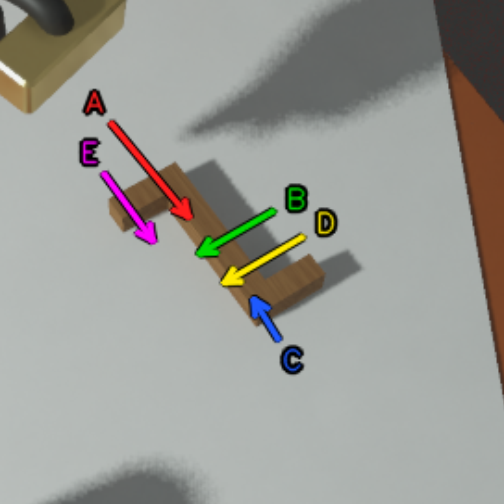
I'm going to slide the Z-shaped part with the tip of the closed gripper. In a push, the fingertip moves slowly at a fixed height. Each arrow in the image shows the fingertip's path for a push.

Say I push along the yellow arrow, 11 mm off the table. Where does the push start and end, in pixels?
From [302, 237] to [224, 282]

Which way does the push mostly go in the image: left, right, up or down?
left

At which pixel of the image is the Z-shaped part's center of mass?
[215, 243]

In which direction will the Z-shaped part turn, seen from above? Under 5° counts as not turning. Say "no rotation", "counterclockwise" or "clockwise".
clockwise
